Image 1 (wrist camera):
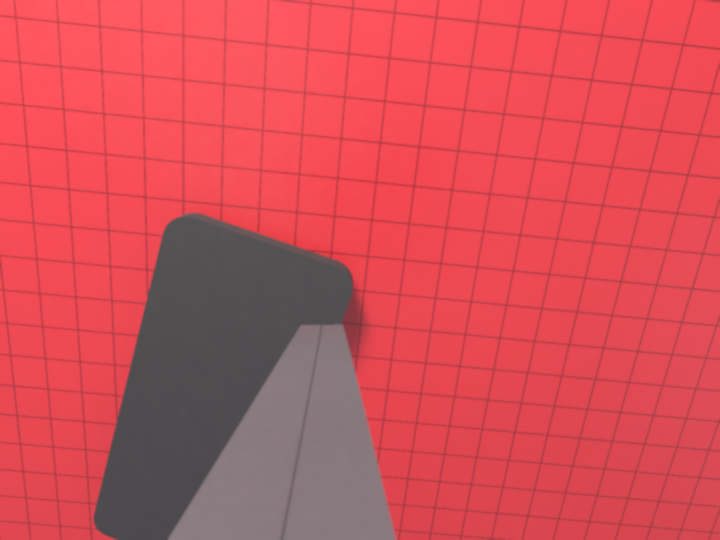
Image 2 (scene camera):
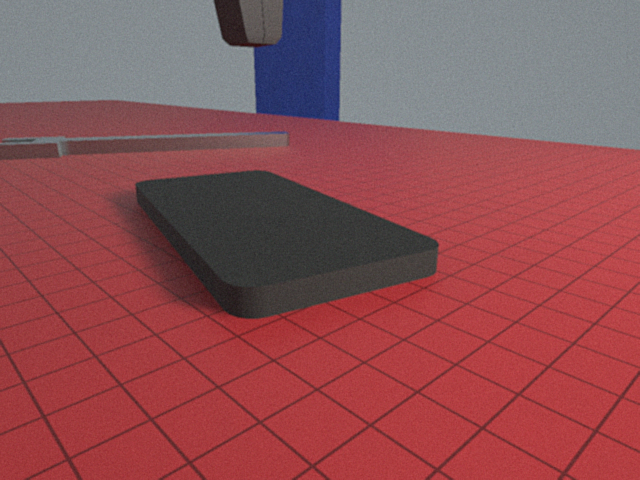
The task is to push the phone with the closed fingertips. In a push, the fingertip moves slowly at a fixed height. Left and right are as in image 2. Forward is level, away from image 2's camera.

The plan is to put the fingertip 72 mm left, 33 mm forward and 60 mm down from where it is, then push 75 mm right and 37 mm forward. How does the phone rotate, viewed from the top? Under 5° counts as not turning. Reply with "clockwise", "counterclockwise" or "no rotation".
counterclockwise
